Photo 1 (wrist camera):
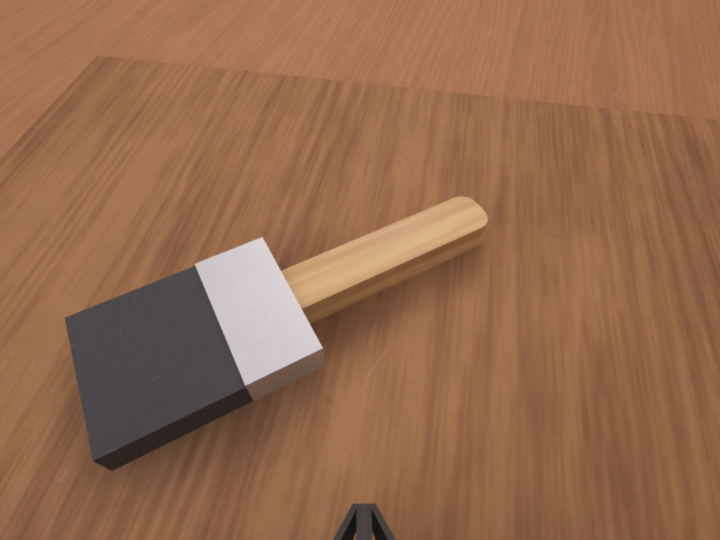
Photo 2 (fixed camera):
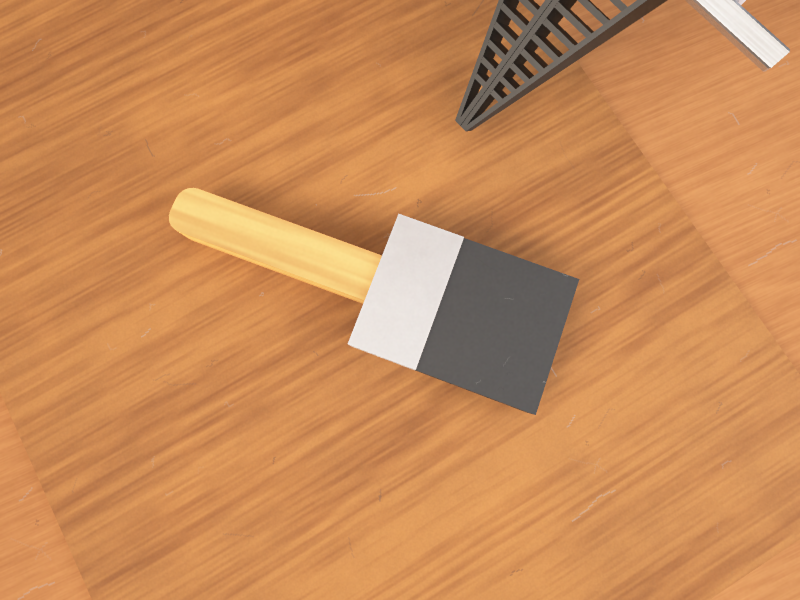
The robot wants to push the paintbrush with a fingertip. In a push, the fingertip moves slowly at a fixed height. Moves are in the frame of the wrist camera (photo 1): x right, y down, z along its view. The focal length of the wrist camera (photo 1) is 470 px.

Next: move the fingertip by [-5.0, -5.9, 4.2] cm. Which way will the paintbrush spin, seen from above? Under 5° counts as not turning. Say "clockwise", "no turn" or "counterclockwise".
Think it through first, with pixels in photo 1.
The push goes from [364, 513] to [226, 292].
In photo 1, it goes mostly up.
The center of mass is at [268, 309].
The push's line passes left of the center of mass.
Pushing up, left of the center of mass, turns it clockwise.
Answer: clockwise

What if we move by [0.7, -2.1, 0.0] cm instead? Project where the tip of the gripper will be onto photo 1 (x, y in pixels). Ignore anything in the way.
[390, 435]

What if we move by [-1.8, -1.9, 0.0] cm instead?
[298, 442]

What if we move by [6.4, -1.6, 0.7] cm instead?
[586, 443]
